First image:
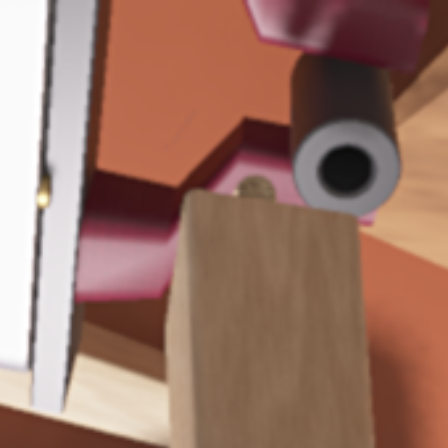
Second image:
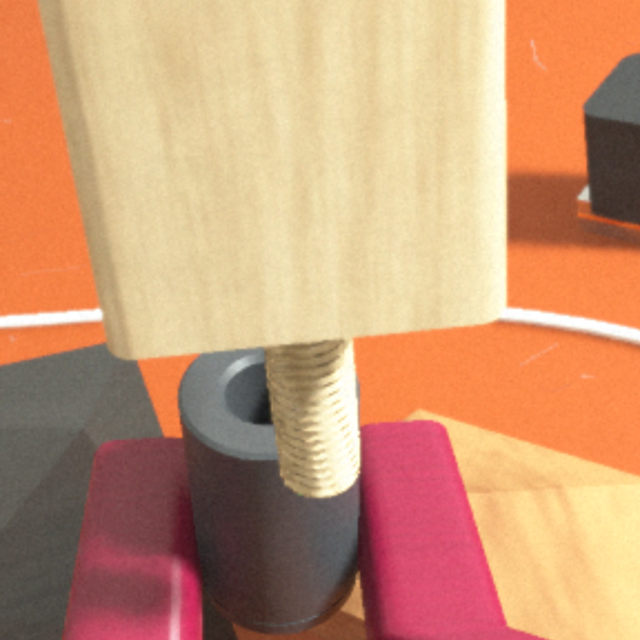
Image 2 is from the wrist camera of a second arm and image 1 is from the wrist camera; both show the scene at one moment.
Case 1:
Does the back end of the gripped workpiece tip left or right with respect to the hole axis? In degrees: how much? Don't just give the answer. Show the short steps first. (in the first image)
Leading end at (255, 193)
50 mm back along its center line: (266, 409)
If it were straight, that would be at (254, 426)
The difference has a component of 12.8 px right
At about 8.81 px/mm, that's 12.8 / 8.81 = 1.5 mm
Its back end leans asin(1.5 / 50) = 2° that way, so its leading end points left
Answer: Right, 2°
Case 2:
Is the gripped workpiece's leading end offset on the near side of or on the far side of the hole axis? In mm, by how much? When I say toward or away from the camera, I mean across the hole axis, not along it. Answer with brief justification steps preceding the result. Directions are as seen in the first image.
The first image: leading end at (255, 193), hole at (347, 171)
The second image: leading end at (320, 468), hole at (268, 387)
Let g be the gap along the axis, d the offset away from the first image's camera, and s the offset to the right in the first image
s ≈ -12.9 mm
In the first image it looks 1.5 mm out along the axis: 0.5 g + 0.87 d + 0.06 s = 1.5
In the second image it looks -6.2 mm out along the axis: 0.7 g + 0.16 d + 0.69 s = -6.2
Solving: g = 3.8 mm, d = 0.5 mm
Answer: Far side, 0.5 mm
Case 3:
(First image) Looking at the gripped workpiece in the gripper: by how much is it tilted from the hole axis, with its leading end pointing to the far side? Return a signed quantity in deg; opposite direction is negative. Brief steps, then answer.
If it were straight, the gripped workpiece would be seen about 30° from end-on
It's seen about 28° from end-on
Its back end leans 30 - 28 = 2° to the near side, so its leading end points to the far side
Answer: 2
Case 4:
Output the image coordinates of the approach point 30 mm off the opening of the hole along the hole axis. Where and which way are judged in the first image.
(357, 296)
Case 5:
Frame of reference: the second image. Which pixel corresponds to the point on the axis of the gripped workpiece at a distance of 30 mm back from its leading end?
(284, 112)
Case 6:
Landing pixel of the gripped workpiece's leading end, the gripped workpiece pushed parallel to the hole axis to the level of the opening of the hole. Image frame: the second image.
(320, 501)
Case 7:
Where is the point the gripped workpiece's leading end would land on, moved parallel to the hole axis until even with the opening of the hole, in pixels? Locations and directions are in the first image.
(255, 179)
